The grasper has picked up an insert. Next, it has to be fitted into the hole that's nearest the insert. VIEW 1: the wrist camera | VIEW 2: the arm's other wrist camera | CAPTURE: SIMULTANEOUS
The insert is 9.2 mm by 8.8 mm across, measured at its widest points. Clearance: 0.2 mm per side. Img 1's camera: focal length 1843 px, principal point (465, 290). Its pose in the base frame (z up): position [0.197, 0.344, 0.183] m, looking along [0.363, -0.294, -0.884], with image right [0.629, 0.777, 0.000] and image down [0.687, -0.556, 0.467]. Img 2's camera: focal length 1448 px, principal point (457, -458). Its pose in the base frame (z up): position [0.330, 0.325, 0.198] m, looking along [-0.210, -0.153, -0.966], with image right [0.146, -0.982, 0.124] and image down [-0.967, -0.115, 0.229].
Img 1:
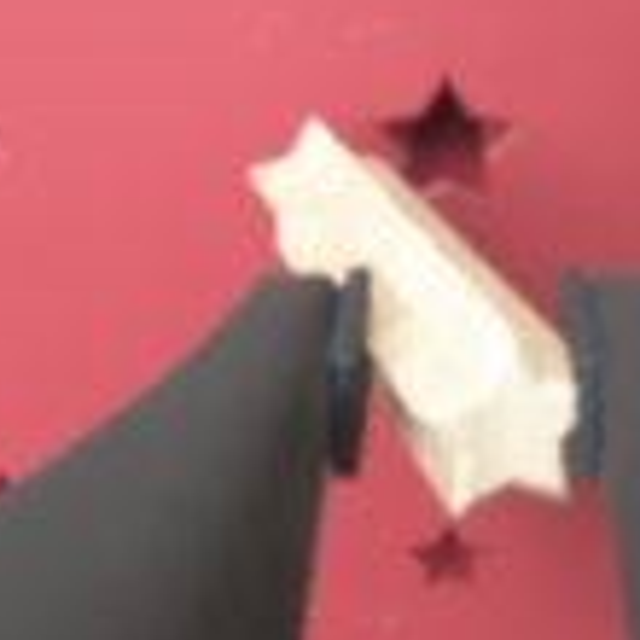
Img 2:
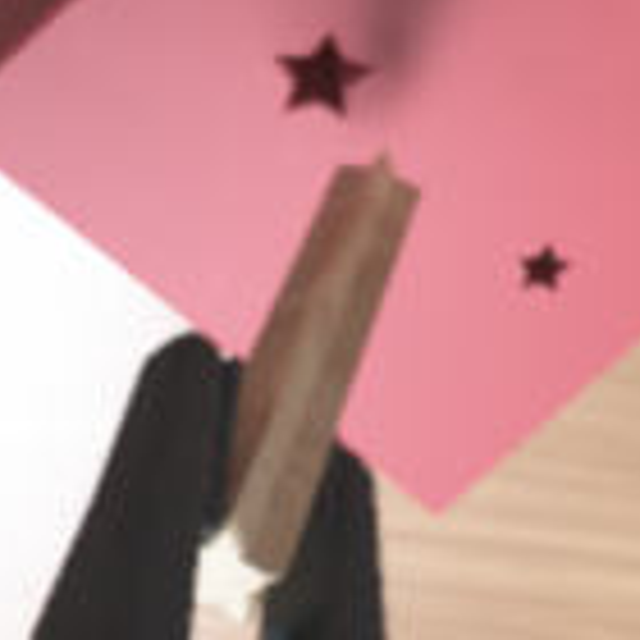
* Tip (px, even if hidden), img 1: (315, 184)
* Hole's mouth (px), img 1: (447, 147)
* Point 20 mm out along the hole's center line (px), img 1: (444, 271)
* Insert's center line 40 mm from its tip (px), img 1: (467, 375)
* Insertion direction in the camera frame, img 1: [0.00, -0.47, 0.88]
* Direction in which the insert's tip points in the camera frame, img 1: [-0.26, -0.29, 0.92]
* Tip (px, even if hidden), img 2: (379, 186)
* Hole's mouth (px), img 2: (322, 76)
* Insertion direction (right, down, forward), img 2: [-0.12, -0.23, 0.97]
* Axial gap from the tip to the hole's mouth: 0.0089 m
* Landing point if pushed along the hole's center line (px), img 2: (373, 133)
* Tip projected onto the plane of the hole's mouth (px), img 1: (323, 134)
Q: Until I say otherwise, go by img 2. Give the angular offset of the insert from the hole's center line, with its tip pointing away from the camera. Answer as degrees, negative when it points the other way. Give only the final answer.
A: +5.6
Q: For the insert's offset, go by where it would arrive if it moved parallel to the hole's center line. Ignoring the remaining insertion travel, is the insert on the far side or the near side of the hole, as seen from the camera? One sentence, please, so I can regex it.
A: It is on the far side.
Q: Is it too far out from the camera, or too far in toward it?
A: Too far out from the camera, 7.7 mm.
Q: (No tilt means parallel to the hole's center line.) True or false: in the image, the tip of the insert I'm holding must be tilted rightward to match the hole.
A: False
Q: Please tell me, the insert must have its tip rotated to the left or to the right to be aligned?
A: To the left.
